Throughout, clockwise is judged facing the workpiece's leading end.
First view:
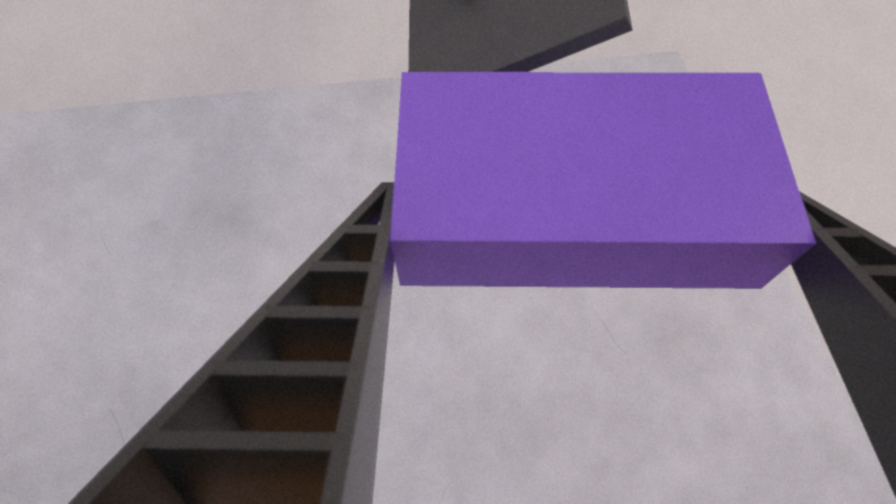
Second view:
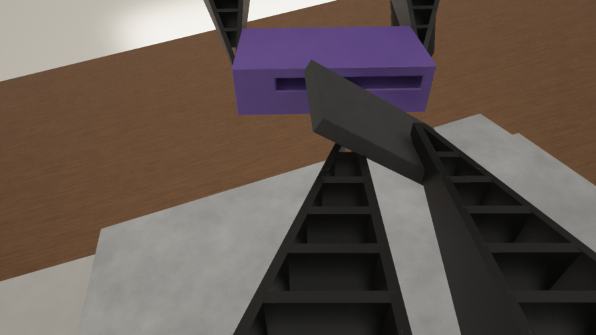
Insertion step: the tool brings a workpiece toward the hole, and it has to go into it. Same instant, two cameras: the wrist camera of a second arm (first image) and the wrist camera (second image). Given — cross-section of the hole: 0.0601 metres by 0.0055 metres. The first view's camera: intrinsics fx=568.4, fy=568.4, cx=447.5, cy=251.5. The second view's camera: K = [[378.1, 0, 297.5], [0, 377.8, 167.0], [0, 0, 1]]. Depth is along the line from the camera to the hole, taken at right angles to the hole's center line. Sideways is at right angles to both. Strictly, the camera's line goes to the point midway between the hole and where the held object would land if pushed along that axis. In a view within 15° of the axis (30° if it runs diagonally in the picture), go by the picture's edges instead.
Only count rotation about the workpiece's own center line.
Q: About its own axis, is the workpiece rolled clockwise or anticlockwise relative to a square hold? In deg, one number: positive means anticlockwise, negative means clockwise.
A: 30.6
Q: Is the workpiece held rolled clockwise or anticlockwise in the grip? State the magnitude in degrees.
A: anticlockwise, 30.6 deg
